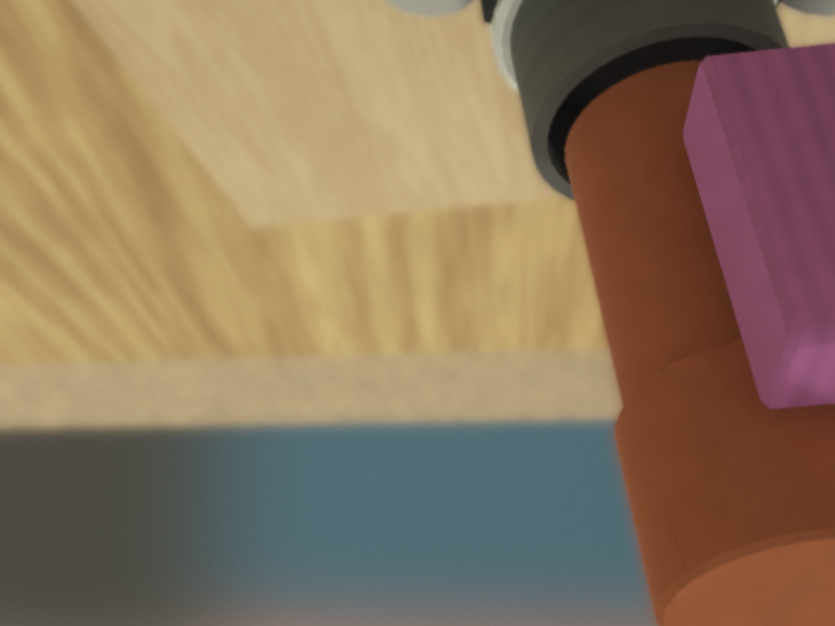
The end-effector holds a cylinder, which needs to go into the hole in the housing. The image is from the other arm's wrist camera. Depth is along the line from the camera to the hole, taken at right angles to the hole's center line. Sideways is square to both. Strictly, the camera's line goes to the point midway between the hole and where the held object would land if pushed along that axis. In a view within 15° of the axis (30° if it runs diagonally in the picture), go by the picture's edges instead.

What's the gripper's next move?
It's lined up and straight, so push it straight in.
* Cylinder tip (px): (666, 136)
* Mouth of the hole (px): (663, 123)
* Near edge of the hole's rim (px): (641, 46)
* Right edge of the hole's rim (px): (782, 85)
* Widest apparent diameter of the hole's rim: 244 px
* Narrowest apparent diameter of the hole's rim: 150 px
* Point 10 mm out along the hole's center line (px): (687, 209)
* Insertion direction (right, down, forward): [0.00, -0.84, 0.54]
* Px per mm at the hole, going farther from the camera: 7.6
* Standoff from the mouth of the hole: 1.3 mm
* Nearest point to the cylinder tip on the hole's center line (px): (666, 134)
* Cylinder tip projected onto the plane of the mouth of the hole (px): (663, 125)
